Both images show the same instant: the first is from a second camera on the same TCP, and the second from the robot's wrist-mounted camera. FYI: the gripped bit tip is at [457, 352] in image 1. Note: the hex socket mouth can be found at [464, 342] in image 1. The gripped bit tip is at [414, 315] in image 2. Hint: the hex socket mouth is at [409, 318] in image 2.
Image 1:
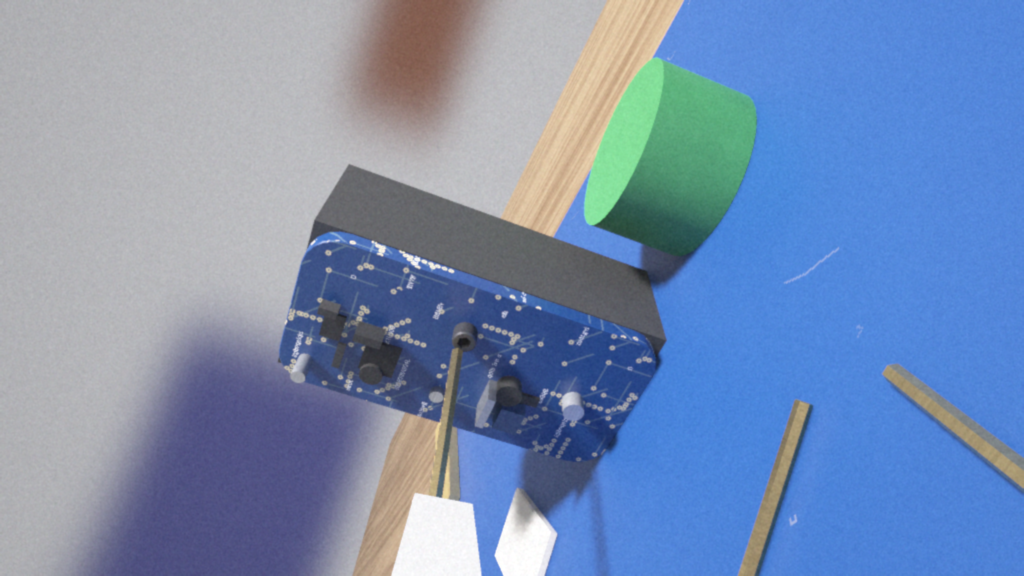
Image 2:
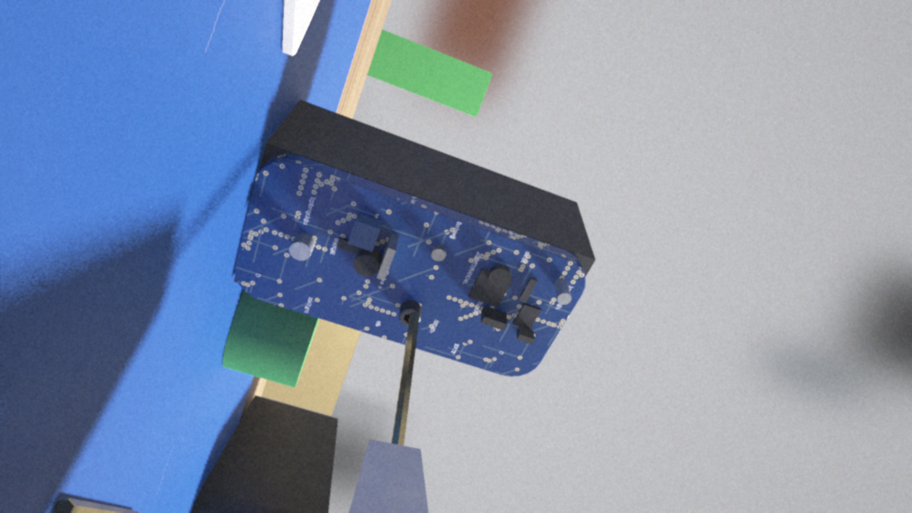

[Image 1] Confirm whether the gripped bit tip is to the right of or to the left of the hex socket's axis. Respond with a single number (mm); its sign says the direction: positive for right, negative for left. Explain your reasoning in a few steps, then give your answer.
Tip at [457, 352], hex socket at [464, 342]
Gap along the axis ≈ 1.2 mm
Pushed straight in, it lands at [457, 349]
Its miss has a component of 5.4 px left
Scale that way ≈ 3.74 px/mm
Offset = 5.4 / 3.74 = 1.4 mm
=> -1.4

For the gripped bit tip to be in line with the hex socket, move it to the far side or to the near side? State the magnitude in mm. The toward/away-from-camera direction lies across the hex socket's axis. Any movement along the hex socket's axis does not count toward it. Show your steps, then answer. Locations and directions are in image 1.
Image 1: tip at [457, 352], hex socket at [464, 342]
Image 2: tip at [414, 315], hex socket at [409, 318]
Let g be the gap along the axis, d the offset away from image 1's camera, and s the offset to the right in image 1
s ≈ -1.4 mm
In image 1 it looks 2.7 mm out along the axis: 0.6 g + 0.8 d + 0.01 s = 2.7
In image 2 it looks -1.2 mm out along the axis: 0.61 g - 0.79 d = -1.2
Solving: g = 1.2 mm, d = 2.5 mm
=> 2.5 mm to the near side
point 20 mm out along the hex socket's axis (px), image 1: [457, 391]
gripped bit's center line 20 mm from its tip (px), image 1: [449, 402]
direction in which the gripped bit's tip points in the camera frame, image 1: [0.02, -0.52, 0.85]
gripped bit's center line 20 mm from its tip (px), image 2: [408, 359]
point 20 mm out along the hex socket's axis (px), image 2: [403, 362]
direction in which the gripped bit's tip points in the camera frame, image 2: [0.02, -0.52, 0.85]
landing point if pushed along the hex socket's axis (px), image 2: [415, 312]

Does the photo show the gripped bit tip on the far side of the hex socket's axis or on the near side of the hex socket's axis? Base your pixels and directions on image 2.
near side

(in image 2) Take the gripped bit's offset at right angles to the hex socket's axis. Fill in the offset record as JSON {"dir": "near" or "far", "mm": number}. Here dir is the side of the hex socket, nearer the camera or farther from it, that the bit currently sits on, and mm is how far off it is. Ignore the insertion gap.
{"dir": "near", "mm": 2.4}
